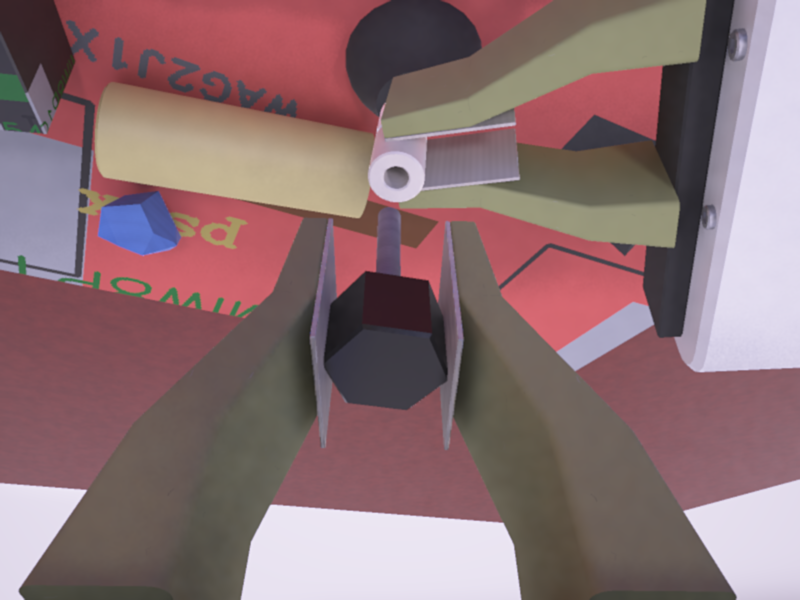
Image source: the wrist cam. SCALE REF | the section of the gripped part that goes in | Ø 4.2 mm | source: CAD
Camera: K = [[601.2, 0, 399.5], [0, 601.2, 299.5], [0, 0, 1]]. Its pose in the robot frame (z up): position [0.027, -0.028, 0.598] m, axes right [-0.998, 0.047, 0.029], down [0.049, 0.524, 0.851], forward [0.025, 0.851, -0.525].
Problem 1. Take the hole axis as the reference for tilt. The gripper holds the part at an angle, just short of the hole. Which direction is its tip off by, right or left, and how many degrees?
Left, 4 degrees

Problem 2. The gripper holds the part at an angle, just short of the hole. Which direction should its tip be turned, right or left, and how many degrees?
Right, 4 degrees

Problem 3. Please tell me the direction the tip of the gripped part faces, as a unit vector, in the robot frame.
[-0.01, 0.30, -0.95]

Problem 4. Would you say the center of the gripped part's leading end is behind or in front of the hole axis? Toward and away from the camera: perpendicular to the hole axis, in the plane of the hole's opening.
Behind

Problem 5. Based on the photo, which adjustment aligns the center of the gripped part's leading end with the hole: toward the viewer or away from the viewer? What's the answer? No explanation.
Toward

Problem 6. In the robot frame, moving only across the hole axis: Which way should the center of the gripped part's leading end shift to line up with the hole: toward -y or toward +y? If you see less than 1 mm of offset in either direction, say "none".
-y

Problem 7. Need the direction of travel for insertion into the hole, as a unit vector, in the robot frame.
[-0.07, 0.31, -0.95]

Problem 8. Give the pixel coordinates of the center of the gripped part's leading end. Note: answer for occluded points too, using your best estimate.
(389, 215)

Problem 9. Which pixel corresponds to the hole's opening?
(396, 178)

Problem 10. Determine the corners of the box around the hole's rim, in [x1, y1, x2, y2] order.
[383, 166, 408, 189]

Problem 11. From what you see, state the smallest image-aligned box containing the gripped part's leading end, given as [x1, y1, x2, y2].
[380, 207, 398, 222]

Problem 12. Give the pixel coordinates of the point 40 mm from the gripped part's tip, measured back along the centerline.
(386, 370)

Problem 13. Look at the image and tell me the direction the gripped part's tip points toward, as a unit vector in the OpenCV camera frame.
[0.00, -0.65, 0.76]

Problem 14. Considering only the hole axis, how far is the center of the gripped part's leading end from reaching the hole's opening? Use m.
0.011 m

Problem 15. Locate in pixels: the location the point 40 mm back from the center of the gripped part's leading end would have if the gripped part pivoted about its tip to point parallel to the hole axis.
(368, 369)

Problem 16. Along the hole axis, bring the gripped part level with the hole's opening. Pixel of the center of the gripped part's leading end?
(393, 186)
